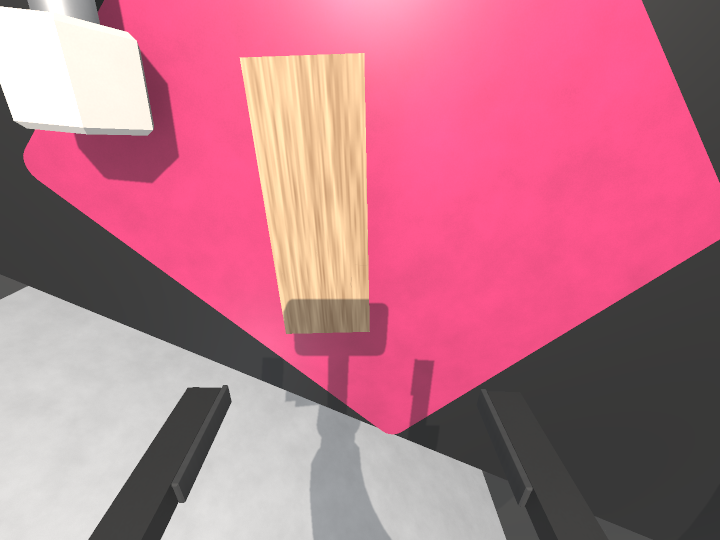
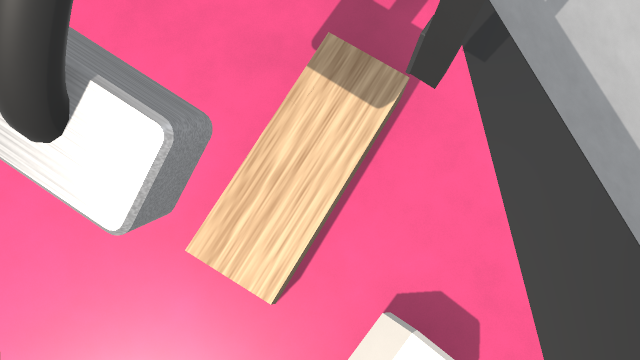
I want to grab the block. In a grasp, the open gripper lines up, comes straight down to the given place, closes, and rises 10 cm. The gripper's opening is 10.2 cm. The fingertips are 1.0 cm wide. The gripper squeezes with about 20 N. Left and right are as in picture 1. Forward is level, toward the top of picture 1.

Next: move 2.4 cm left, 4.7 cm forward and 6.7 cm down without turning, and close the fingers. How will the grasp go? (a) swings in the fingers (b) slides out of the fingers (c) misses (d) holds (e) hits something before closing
c

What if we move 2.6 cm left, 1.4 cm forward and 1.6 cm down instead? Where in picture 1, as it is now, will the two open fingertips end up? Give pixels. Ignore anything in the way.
(179, 340) and (412, 344)

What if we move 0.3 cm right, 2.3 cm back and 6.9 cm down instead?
(282, 334) and (439, 336)

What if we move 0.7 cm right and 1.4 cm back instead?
(253, 416) and (489, 419)

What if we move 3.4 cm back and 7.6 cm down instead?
(282, 339) and (430, 342)
